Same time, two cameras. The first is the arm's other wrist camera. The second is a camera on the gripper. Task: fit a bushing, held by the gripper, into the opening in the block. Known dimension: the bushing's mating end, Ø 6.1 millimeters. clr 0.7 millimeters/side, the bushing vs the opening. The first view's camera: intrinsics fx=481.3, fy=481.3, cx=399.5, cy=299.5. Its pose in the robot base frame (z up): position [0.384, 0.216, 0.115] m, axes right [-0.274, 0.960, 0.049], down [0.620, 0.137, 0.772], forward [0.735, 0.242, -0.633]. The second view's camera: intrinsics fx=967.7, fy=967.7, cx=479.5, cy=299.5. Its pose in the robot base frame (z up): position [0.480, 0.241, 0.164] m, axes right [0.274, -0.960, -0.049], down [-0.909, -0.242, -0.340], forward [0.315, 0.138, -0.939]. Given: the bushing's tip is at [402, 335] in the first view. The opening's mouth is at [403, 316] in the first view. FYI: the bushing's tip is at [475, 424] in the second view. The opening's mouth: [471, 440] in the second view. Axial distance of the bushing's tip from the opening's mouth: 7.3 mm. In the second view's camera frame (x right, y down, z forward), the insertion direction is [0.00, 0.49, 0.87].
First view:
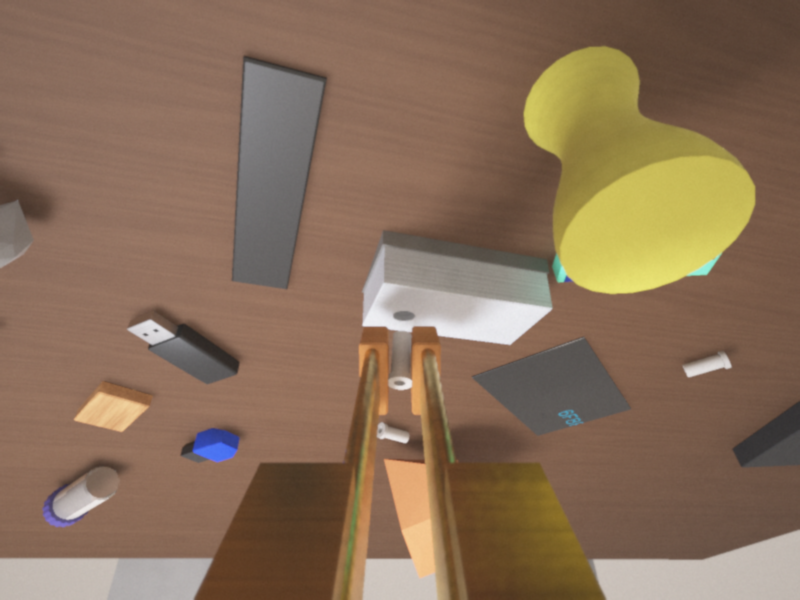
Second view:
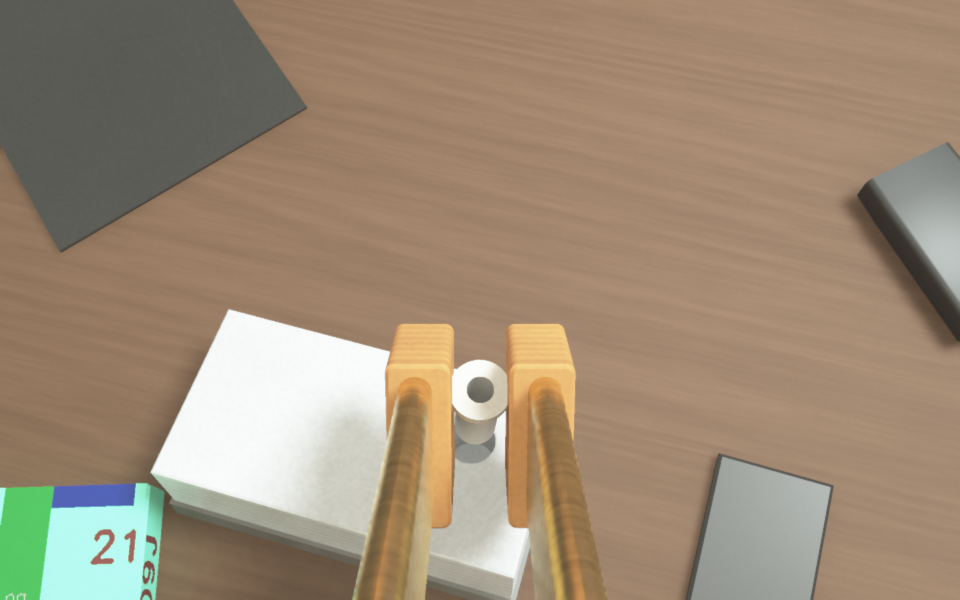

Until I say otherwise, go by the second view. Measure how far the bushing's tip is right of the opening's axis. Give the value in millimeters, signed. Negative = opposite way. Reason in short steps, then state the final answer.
Leading end at [475, 424], opening at [471, 440]
Gap along the axis ≈ 7.3 mm
Pushed straight in, it lands at [475, 442]
Its miss has a component of 3.7 px right
Scale that way ≈ 6.45 px/mm
Offset = 3.7 / 6.45 = 0.6 mm
Answer: 0.6

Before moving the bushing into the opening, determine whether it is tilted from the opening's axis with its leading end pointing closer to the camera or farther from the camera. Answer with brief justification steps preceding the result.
If it were straight, the bushing would be seen about 22° from end-on
It's seen about 15° from end-on
Its tail end leans 22 - 15 = 7° closer to the camera, so its leading end points farther from the camera
Answer: Farther

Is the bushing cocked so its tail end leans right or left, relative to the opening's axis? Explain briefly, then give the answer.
Leading end at [475, 424]
10 mm back along its center line: [477, 405]
If it were straight, that would be at [474, 396]
The difference has a component of 2.9 px right
At about 7.19 px/mm, that's 2.9 / 7.19 = 0.4 mm
Its tail end leans asin(0.4 / 10) = 2° that way, so its leading end points left
Answer: Right
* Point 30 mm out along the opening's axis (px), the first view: [404, 402]
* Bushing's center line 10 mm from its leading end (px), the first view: [400, 361]
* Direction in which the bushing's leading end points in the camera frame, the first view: [0.04, -0.80, 0.60]
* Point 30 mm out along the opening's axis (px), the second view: [469, 353]
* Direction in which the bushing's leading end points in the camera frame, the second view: [-0.04, 0.38, 0.92]
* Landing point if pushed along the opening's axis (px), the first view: [402, 315]
